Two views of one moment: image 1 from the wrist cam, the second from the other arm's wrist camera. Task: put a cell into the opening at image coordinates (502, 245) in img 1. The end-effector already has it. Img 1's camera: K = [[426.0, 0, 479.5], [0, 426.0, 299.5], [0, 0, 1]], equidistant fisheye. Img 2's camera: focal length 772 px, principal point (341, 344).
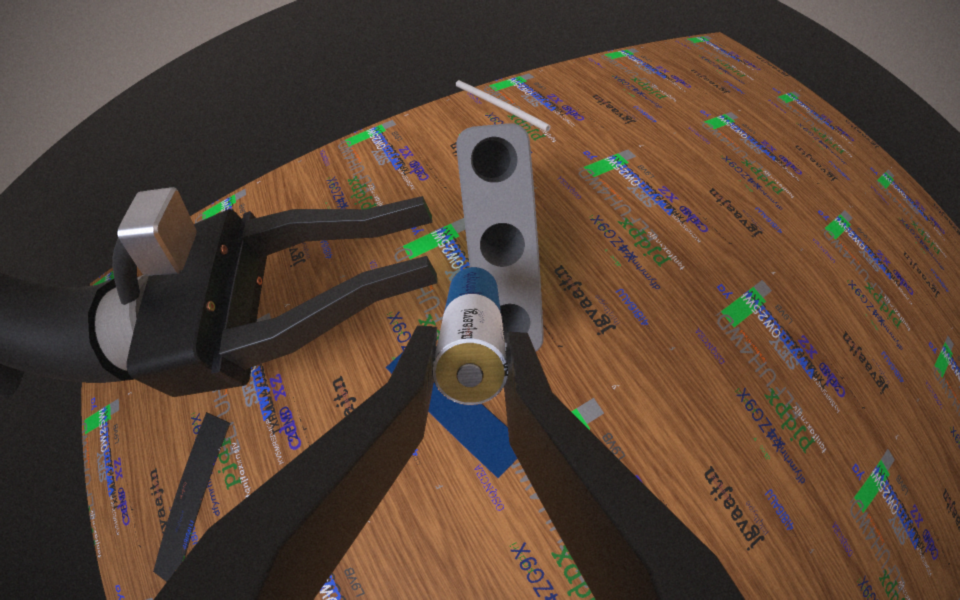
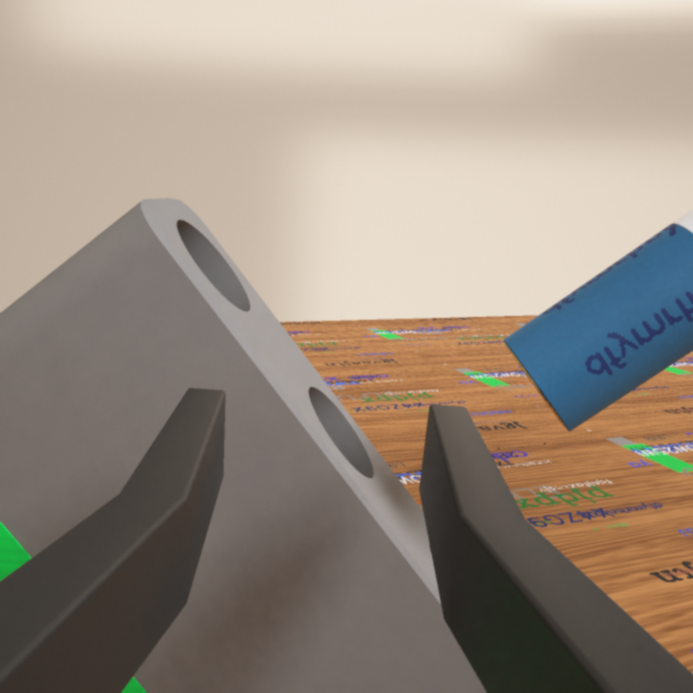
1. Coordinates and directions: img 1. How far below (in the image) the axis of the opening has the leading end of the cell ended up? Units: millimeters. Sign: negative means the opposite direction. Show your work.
Leading end at (473, 289), opening at (502, 245)
Gap along the axis ≈ 33.5 mm
Pushed straight in, it lands at (474, 267)
Its miss has a component of 22.3 px down in the image
Scale that way ≈ 2.15 px/mm
Offset = 22.3 / 2.15 = 10.4 mm
So: 10.4
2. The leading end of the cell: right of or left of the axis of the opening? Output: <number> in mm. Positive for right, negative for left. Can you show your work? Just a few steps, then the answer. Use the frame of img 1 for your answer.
Leading end at (473, 289), opening at (502, 245)
Gap along the axis ≈ 33.5 mm
Pushed straight in, it lands at (474, 267)
Its miss has a component of 27.6 px left
Scale that way ≈ 2.21 px/mm
Offset = 27.6 / 2.21 = 12.5 mm
So: -12.5
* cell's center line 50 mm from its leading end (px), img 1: (471, 346)
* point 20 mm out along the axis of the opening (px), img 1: (504, 255)
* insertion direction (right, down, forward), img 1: [0.00, -0.33, 0.94]
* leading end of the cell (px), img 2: (534, 386)
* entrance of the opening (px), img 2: (341, 431)
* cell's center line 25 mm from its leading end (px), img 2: (667, 296)
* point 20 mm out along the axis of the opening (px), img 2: (429, 370)
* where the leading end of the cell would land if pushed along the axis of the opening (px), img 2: (369, 497)
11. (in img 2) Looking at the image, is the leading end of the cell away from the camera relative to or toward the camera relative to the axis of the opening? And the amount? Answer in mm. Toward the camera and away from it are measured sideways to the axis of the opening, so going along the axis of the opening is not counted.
toward, 10.6 mm
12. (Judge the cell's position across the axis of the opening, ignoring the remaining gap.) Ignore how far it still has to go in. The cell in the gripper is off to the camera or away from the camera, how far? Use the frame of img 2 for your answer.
To the camera, 10.6 mm.
